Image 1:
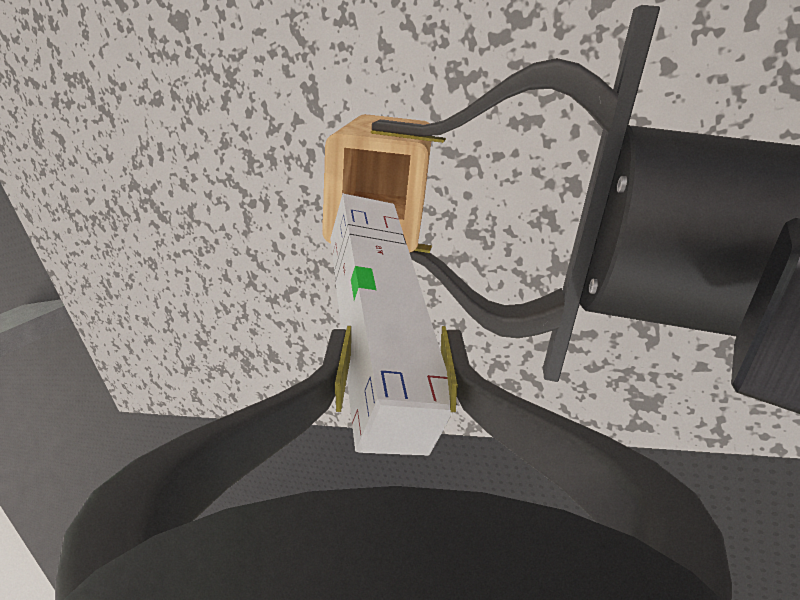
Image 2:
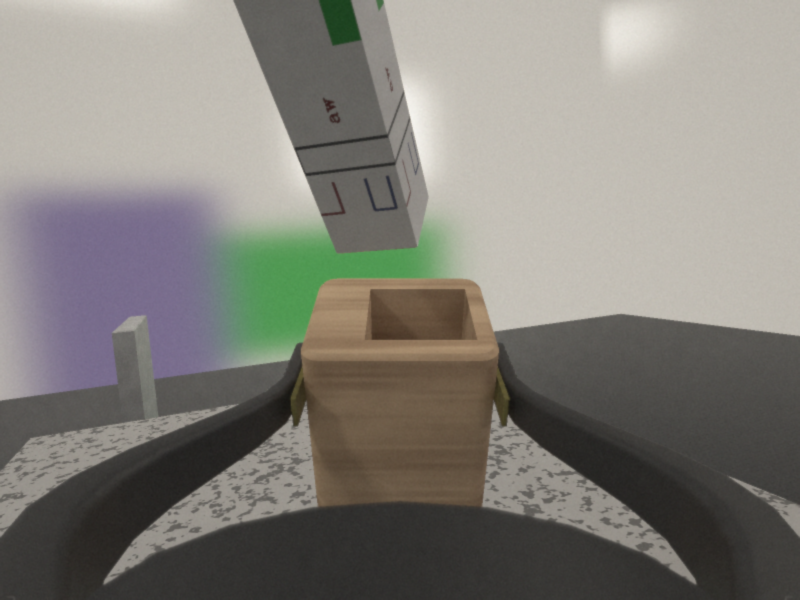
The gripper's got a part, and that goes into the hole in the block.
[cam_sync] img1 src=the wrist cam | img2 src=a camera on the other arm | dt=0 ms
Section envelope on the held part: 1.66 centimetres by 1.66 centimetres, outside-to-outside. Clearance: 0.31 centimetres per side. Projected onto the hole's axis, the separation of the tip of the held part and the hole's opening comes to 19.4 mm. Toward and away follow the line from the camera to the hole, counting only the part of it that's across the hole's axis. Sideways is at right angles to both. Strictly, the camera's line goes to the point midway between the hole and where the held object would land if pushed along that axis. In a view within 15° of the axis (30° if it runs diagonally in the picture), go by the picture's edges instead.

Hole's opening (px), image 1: (374,184)
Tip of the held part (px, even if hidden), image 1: (361,220)
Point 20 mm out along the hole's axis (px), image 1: (367,198)
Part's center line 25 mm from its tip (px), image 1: (371,265)
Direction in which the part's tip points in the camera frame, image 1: [-0.17, -0.63, 0.76]
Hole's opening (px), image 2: (419,312)
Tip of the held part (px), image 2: (385,227)
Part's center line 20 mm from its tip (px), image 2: (357,138)
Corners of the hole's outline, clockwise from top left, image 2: (370,289), (464,289), (477,339), (364,339)
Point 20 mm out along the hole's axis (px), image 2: (420,226)
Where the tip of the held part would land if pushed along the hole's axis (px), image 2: (386,309)
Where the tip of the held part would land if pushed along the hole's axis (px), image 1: (369,204)
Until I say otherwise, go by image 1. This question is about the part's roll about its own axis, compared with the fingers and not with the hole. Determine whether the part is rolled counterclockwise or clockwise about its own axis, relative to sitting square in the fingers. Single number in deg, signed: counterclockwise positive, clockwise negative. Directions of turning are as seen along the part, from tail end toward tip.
-17.3
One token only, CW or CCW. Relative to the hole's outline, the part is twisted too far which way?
CW
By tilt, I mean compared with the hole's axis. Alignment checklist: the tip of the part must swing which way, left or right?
right
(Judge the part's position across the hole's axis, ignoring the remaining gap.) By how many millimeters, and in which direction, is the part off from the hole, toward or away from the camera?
7.3 mm away from the camera
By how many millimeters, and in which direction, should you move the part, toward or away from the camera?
7.3 mm toward the camera
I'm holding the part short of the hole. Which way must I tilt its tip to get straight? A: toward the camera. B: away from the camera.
B
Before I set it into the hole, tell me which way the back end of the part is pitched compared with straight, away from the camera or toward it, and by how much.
Away from the camera by 6.5°
